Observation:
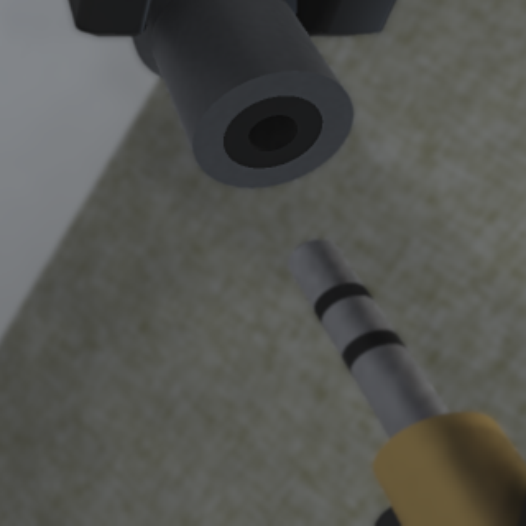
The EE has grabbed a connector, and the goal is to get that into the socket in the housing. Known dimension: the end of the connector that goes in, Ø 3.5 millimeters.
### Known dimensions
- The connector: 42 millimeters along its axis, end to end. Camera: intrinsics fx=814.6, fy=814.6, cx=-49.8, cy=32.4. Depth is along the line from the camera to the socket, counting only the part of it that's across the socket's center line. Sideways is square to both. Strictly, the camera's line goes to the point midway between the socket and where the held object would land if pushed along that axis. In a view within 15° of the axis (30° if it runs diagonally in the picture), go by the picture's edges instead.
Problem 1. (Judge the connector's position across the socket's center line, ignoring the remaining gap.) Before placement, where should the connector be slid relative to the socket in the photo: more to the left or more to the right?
It should be slid more to the right.
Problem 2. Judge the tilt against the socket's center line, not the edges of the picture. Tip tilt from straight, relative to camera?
2° away from the camera.
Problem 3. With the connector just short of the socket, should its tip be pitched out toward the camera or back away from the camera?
Out toward the camera
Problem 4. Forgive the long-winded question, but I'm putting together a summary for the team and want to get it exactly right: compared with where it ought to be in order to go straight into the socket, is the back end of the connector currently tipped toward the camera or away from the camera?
Toward
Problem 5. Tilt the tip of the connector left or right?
Right
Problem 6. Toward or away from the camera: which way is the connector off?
Toward the camera
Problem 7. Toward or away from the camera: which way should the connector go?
Away from the camera
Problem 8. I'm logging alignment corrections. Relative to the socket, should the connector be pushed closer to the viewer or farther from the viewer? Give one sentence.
It should be pushed farther from the viewer.
